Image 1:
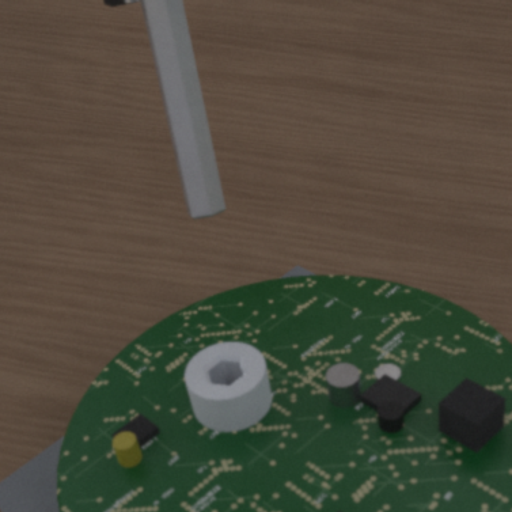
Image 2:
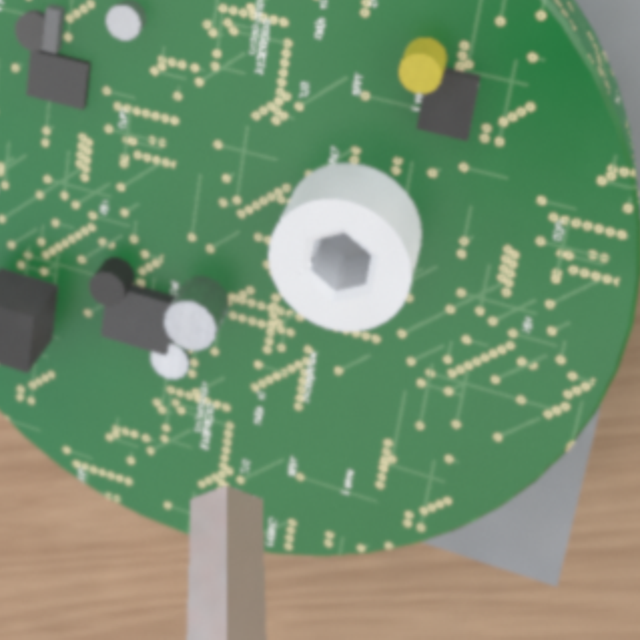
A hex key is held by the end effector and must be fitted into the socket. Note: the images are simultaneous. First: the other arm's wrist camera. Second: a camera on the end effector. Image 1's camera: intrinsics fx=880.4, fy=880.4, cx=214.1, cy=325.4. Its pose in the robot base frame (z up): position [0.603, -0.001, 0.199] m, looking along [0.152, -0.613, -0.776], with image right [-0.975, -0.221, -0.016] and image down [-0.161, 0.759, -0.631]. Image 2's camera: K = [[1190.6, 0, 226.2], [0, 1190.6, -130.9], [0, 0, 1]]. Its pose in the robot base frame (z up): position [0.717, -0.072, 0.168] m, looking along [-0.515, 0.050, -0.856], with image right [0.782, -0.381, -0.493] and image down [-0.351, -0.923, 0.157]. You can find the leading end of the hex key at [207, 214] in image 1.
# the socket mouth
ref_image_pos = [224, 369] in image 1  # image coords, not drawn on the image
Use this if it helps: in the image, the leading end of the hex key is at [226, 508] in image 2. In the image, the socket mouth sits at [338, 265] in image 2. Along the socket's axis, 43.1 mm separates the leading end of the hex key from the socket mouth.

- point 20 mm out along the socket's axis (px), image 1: [209, 304]
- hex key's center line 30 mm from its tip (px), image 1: [174, 60]
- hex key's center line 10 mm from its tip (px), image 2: [226, 609]
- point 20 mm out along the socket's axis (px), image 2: [305, 355]
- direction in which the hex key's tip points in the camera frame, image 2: [0.00, -0.45, 0.89]
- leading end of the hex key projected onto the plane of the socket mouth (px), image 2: [317, 278]
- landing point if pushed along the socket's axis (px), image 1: [240, 368]
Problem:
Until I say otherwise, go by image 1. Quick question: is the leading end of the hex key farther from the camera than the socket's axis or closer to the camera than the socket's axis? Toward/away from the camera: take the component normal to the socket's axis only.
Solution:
closer
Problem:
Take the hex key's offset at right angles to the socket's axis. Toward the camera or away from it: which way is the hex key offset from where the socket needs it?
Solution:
Toward
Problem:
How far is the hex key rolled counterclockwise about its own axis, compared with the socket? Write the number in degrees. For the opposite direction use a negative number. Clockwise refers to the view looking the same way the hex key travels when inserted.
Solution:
5.6
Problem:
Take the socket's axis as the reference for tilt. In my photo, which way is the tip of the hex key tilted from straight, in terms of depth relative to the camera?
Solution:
Toward the camera
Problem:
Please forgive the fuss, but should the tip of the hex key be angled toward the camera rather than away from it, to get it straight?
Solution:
No
